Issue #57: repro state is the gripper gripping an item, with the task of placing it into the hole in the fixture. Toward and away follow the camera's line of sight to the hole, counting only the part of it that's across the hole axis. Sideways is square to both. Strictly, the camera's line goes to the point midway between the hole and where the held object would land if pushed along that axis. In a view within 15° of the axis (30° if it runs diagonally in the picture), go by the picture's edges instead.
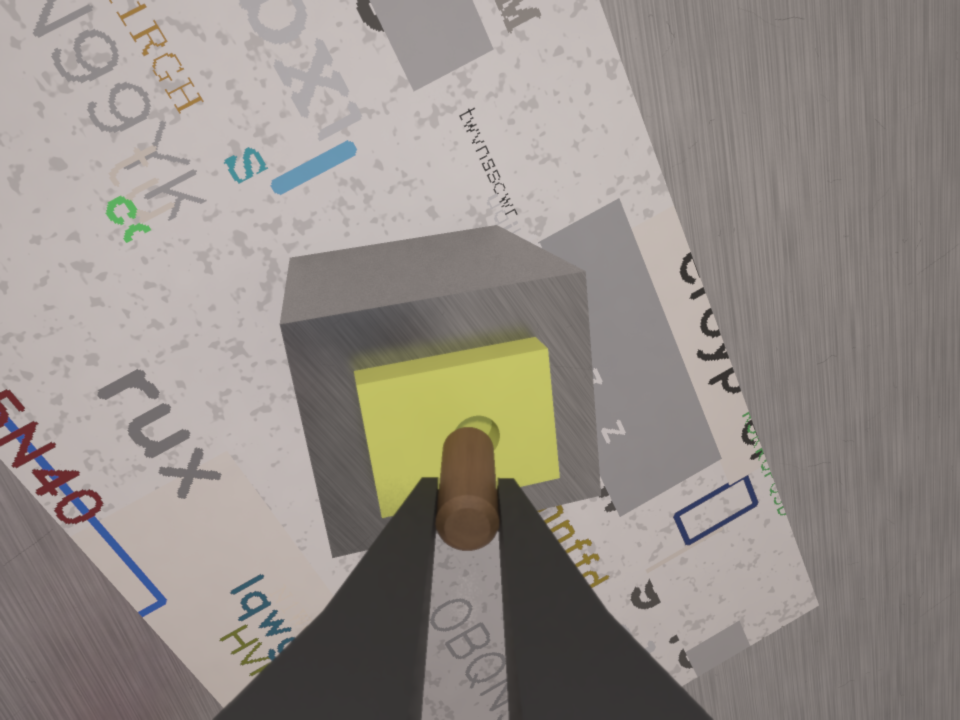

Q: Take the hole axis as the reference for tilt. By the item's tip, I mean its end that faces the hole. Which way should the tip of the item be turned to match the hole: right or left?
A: Left
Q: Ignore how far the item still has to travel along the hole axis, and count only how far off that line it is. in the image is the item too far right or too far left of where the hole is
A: too far left
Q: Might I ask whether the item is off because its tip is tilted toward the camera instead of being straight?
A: No
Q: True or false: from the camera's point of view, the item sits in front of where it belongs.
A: True
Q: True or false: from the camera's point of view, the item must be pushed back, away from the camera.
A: True
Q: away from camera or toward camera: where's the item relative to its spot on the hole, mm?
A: toward camera, 4.8 mm
